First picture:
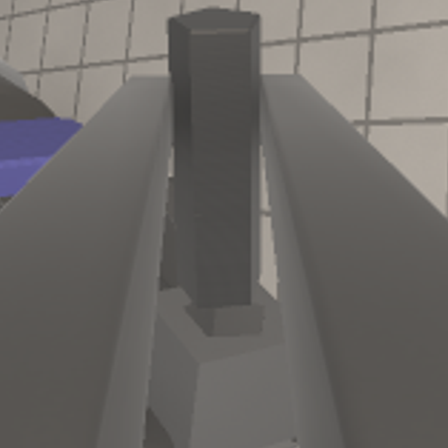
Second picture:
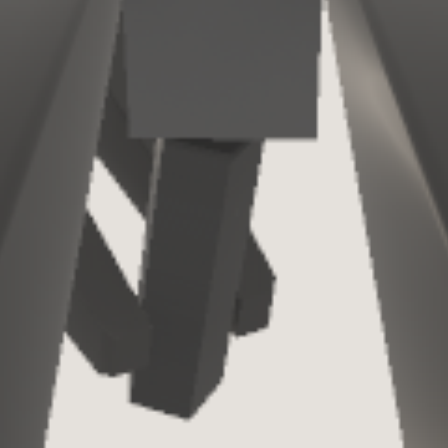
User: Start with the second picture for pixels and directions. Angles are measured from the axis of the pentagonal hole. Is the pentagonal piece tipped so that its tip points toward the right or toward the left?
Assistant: Its tip points toward the right.

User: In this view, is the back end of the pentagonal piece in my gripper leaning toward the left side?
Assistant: Yes

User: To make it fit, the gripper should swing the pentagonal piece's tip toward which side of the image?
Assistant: Left

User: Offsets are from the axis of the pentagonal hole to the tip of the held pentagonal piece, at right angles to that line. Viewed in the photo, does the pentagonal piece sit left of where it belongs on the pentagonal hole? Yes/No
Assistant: Yes
